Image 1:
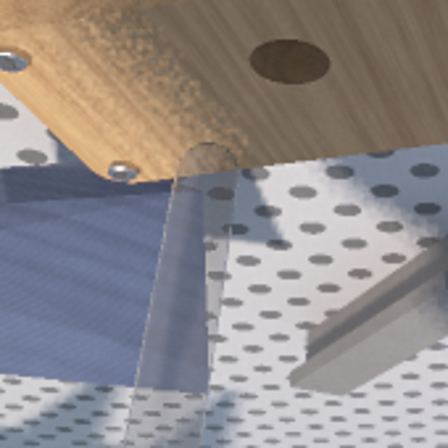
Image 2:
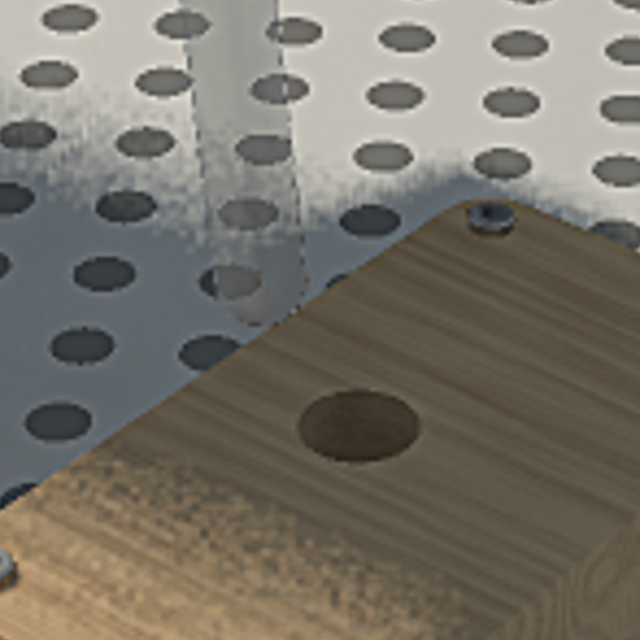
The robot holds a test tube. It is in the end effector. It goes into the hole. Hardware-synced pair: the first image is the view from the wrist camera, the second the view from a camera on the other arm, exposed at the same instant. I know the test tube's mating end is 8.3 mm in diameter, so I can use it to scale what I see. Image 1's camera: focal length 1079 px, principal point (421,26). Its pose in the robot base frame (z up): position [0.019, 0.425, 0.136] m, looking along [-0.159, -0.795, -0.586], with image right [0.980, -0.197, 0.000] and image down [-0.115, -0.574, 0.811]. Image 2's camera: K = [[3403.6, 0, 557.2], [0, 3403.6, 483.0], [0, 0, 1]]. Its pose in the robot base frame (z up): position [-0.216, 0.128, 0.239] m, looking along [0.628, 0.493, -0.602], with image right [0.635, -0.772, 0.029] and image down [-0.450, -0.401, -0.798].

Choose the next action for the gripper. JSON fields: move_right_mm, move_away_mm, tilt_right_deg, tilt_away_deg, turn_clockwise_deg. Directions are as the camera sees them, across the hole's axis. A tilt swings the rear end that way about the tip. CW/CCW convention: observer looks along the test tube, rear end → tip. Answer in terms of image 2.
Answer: {"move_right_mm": 8.4, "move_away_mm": 4.2, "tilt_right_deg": 5, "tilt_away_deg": -6, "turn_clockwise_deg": 0}
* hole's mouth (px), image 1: (290,62)
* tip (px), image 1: (211,149)
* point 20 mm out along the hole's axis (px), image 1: (279,187)
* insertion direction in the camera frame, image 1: [0.00, -0.81, 0.59]
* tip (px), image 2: (265,321)
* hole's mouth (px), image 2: (358,426)
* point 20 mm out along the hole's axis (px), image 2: (357,247)
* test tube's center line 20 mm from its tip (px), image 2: (242,119)
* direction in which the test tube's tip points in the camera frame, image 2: [0.06, 0.86, 0.51]
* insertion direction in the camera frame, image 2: [-0.03, 0.80, 0.60]
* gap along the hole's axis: 15 mm
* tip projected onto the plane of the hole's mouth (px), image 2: (269,454)
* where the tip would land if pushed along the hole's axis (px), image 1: (223,57)
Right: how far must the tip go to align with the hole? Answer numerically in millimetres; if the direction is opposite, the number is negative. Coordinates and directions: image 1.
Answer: +9
